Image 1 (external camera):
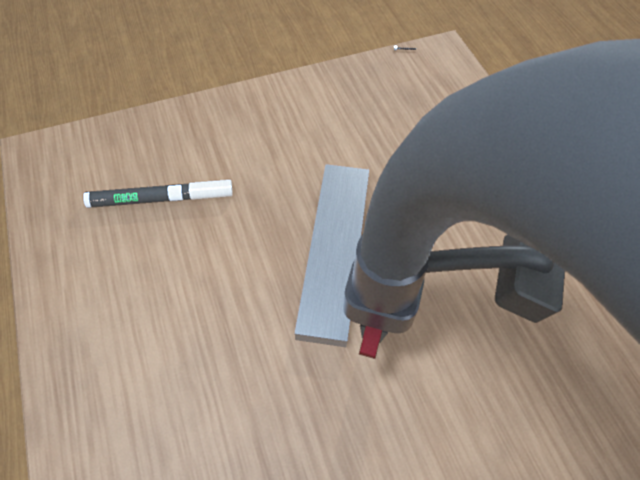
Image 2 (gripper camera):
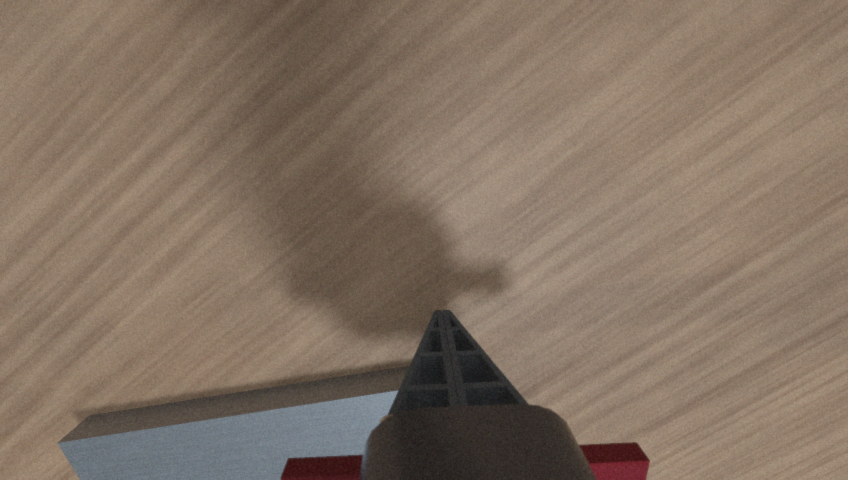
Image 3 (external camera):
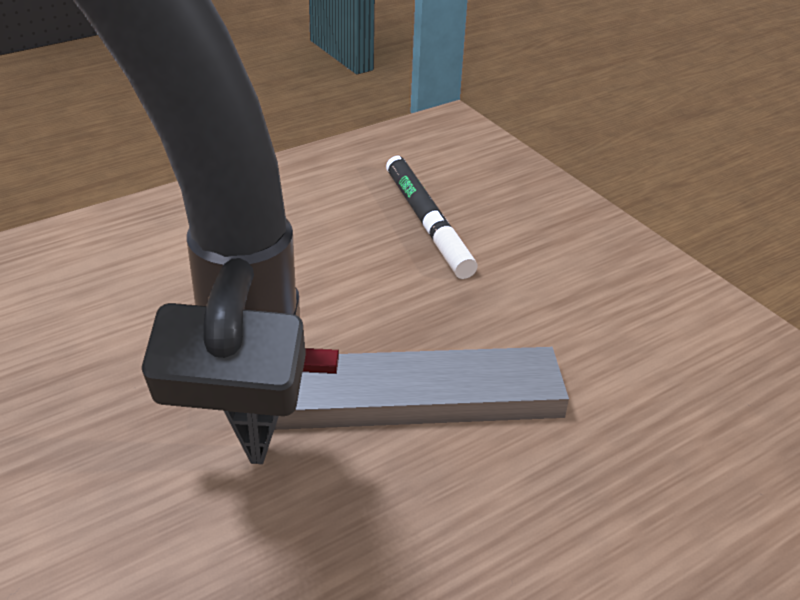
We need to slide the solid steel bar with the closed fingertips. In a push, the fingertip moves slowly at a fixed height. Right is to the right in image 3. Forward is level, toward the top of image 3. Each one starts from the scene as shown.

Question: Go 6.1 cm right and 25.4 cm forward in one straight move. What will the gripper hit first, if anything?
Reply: The solid steel bar

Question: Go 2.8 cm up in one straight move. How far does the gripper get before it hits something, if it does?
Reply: All the way

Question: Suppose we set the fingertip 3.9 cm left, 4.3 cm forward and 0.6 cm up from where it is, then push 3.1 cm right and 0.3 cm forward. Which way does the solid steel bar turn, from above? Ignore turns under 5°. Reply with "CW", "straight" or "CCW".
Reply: straight

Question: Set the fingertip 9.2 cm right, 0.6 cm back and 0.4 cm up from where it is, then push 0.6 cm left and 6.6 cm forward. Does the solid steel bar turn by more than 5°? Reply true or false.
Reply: true

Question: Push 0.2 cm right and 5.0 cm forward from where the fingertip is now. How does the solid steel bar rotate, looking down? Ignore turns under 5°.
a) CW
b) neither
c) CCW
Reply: a

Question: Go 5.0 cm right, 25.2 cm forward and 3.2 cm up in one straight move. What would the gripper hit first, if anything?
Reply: The solid steel bar
